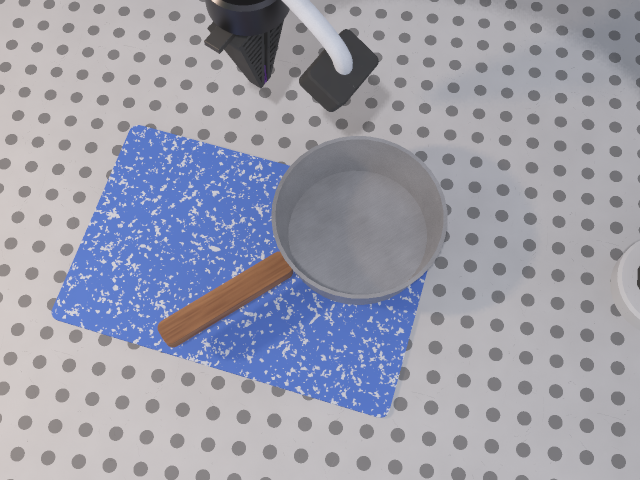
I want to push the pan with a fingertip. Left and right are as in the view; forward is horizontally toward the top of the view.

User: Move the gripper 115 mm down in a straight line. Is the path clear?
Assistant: No
